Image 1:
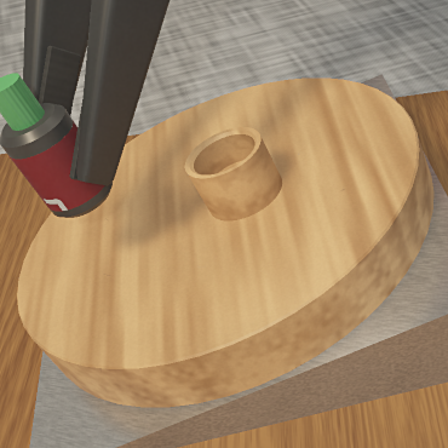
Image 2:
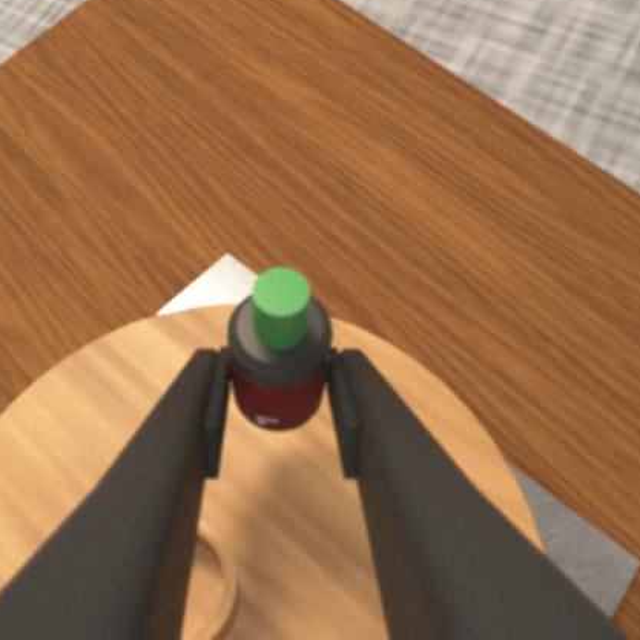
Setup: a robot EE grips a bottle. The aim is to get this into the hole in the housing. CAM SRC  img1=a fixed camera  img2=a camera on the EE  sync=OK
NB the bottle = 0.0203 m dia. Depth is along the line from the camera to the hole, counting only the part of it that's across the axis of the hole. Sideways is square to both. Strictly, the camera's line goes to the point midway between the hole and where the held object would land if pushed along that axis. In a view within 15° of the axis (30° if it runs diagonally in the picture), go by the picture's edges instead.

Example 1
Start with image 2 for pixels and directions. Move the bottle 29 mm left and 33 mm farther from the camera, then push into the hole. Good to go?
Not yet. That move goes the wrong way. Shift the bottle 29 mm left and 33 mm closer to the camera. Then guide it straight in.
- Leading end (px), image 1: (85, 200)
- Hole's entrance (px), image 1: (222, 151)
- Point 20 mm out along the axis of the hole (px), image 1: (194, 99)
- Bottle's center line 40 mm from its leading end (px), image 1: (6, 89)
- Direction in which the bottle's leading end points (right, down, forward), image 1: [0.30, 0.69, 0.66]
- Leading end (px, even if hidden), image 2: (278, 392)
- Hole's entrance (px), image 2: (171, 581)
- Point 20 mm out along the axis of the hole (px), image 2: (157, 560)
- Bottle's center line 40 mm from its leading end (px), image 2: (280, 297)
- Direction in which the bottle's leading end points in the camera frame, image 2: [-0.01, 0.57, 0.82]
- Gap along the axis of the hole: 7 mm
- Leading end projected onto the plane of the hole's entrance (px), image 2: (277, 405)
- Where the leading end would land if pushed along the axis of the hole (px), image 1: (98, 217)
